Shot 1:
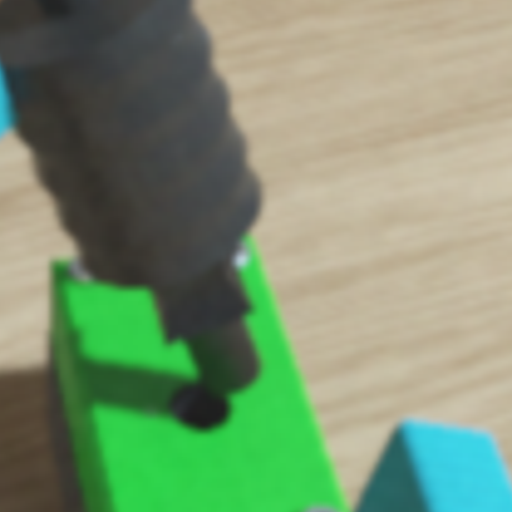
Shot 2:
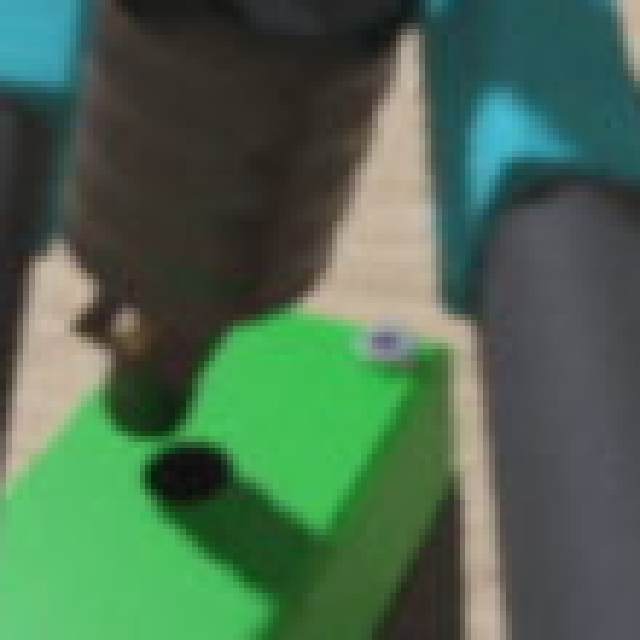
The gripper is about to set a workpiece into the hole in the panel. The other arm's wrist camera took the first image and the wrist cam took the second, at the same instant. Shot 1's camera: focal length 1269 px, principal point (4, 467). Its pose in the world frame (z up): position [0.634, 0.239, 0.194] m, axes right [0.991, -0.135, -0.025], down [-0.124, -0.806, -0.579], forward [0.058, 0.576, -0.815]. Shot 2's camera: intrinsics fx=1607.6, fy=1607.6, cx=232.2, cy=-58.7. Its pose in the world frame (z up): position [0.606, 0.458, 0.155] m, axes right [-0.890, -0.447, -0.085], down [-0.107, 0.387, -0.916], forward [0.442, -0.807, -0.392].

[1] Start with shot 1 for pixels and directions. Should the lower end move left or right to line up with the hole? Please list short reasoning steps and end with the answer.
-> Lower end at (232, 373), hole at (200, 407)
Gap along the axis ≈ 7.3 mm
Pushed straight in, it lands at (226, 404)
Its miss has a component of 24.7 px right
Scale that way ≈ 6.79 px/mm
Offset = 24.7 / 6.79 = 3.6 mm
Final answer: left

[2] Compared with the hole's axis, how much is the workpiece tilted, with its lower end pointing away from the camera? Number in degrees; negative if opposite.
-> -1

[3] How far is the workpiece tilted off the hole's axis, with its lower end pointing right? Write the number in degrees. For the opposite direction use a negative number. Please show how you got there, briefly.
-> Lower end at (232, 373)
50 mm back along its center line: (113, 93)
If it were straight, that would be at (286, 88)
The difference has a component of 171.1 px left
At about 8.75 px/mm, that's 171.1 / 8.75 = 19.6 mm
Its tail end leans asin(19.6 / 50) = 23° that way, so its lower end points right
Final answer: 23
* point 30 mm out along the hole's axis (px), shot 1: (224, 264)
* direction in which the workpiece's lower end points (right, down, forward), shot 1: [0.40, 0.61, 0.69]
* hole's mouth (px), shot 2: (187, 471)
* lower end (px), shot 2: (146, 403)
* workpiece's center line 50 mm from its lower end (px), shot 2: (238, 46)
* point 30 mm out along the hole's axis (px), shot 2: (156, 215)
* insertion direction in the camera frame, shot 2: [0.08, 0.92, 0.39]
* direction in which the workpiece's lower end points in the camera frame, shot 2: [-0.18, 0.75, 0.64]
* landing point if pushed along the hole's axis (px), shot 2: (154, 461)
